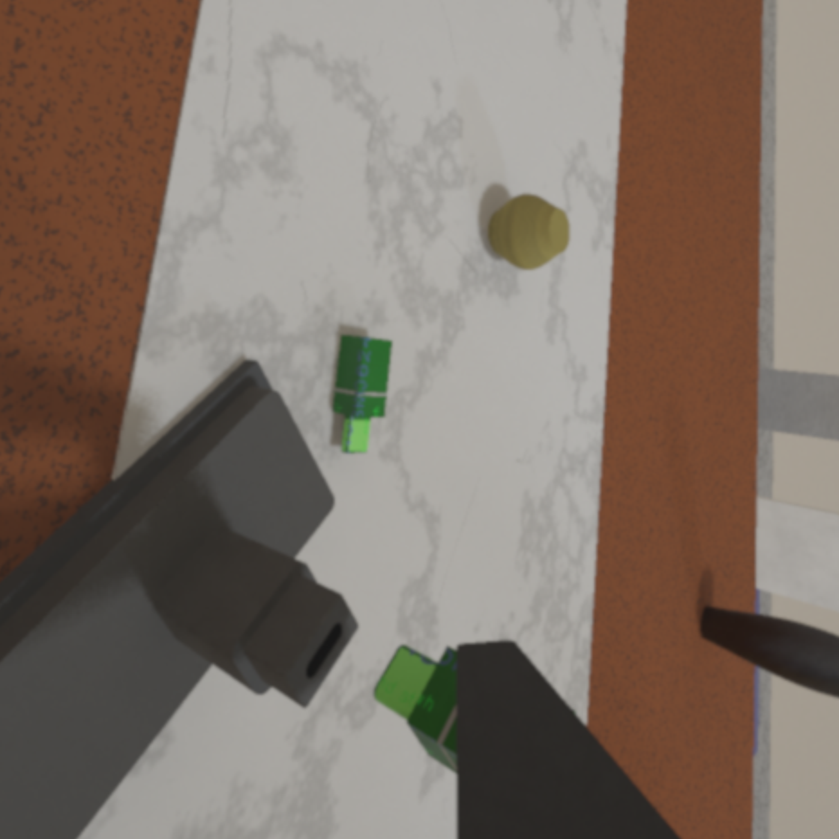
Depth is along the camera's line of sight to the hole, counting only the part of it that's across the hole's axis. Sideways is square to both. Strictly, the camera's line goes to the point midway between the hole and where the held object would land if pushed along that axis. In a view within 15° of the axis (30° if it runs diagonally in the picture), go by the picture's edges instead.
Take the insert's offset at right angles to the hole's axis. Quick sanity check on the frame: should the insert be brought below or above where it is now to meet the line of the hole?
Below

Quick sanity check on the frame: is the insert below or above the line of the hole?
Above

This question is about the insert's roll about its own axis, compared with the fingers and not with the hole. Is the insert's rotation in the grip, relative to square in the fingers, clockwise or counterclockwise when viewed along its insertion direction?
Counterclockwise

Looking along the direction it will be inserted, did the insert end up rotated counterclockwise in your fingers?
Yes

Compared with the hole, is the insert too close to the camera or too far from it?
Too far
